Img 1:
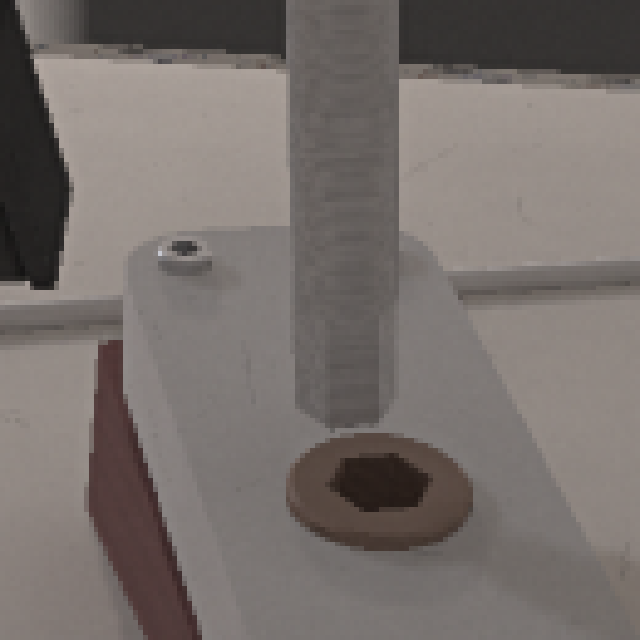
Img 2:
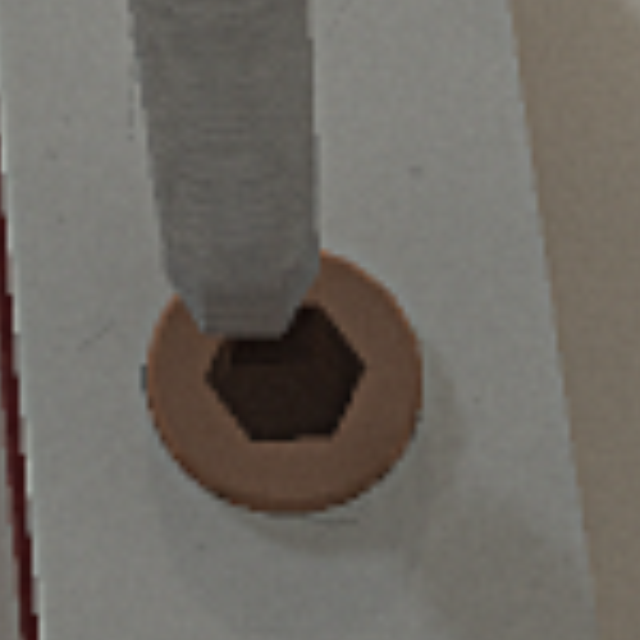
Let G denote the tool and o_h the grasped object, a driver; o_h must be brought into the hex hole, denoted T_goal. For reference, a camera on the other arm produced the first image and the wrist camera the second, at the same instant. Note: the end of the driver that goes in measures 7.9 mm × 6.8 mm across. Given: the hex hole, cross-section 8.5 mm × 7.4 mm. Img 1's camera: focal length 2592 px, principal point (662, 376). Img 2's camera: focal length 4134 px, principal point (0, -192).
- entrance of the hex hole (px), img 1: (380, 482)
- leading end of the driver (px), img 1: (346, 405)
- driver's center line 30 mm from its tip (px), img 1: (342, 60)
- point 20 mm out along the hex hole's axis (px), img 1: (399, 259)
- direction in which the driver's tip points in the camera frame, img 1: [-0.06, 0.83, 0.56]
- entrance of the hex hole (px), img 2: (285, 372)
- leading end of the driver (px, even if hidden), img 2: (242, 274)
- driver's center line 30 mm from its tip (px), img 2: (224, 54)
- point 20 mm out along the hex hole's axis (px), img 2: (309, 235)
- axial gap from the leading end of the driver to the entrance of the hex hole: 4.9 mm
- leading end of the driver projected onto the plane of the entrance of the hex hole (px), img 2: (238, 307)
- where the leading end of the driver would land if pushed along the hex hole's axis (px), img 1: (342, 457)
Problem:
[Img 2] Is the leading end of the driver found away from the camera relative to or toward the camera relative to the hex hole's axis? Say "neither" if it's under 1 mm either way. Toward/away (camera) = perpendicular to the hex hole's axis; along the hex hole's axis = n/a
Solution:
away
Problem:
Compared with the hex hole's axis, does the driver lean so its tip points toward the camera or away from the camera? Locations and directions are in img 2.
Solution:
away
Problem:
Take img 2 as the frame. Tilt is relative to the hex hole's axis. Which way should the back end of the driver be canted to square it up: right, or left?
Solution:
It should be canted right.
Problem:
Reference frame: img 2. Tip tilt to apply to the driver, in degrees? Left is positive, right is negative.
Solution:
+4.1°
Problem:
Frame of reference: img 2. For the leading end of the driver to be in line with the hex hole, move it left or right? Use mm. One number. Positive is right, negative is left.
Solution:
3.0
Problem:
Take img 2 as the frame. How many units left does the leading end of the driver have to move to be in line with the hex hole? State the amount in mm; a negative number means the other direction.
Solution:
-3.0
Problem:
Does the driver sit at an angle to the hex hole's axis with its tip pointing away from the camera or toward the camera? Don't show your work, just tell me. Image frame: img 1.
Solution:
away
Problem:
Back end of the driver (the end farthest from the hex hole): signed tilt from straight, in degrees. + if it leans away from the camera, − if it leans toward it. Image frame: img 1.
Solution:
-2.0°
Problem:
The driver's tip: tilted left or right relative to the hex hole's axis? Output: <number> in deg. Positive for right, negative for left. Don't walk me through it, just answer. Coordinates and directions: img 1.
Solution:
4.1
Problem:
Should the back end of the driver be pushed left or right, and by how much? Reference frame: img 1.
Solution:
Right, 4.1°
